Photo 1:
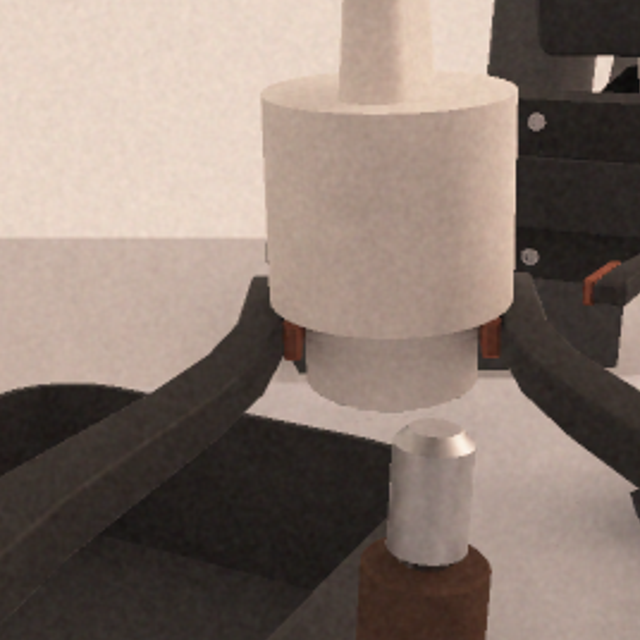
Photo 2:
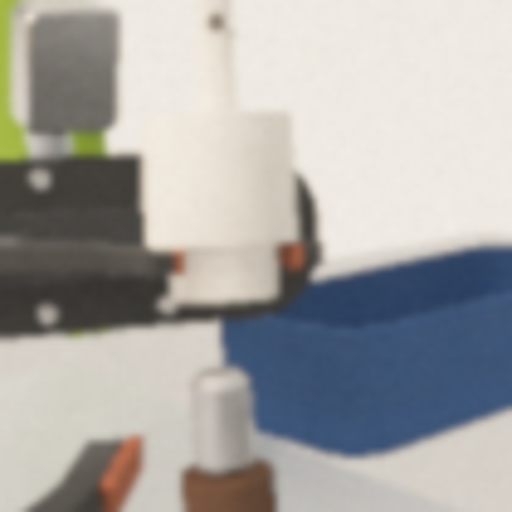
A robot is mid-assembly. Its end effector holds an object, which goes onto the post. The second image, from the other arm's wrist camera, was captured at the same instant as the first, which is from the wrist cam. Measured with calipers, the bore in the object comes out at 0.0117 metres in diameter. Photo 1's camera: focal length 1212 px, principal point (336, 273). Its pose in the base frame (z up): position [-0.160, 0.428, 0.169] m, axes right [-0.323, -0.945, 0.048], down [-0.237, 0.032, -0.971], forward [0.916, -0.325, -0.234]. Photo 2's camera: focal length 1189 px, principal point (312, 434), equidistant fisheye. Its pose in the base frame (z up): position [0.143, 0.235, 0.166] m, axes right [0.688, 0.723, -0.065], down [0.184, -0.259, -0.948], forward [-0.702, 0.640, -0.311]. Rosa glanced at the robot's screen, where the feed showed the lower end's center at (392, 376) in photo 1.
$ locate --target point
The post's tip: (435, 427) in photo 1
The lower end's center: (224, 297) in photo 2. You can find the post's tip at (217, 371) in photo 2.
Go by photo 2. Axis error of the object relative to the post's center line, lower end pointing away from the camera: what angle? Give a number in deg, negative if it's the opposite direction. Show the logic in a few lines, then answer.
If it were straight, the object would be seen about 79° from end-on
It's seen about 85° from end-on
Its top leans 85 - 79 = 6° away from the camera, so its lower end points toward the camera
Answer: -6

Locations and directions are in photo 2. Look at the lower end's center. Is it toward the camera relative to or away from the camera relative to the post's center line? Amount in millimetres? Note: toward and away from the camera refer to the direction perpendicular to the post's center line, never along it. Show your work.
Photo 2: lower end at (224, 297), post at (217, 371)
Photo 1: lower end at (392, 376), post at (435, 427)
Let g be the gap along the axis, d the offset away from photo 2's camera, and s the offset to the right in photo 2
s ≈ 2.5 mm
In photo 2 it looks 14.2 mm out along the axis: 0.97 g + 0.25 d = 14.2
In photo 1 it looks 5.7 mm out along the axis: 0.94 g - 0.34 d + 0.08 s = 5.7
Solving: g = 11.0 mm, d = 14.2 mm
Answer: Away, 14.2 mm
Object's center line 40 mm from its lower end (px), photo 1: (387, 42)
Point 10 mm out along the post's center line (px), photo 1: (440, 355)
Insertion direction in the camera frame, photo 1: [-0.05, 0.97, 0.23]
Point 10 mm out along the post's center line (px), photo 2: (212, 318)
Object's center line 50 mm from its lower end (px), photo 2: (214, 38)
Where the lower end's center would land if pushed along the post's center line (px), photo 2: (228, 352)
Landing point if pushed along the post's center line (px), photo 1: (386, 461)
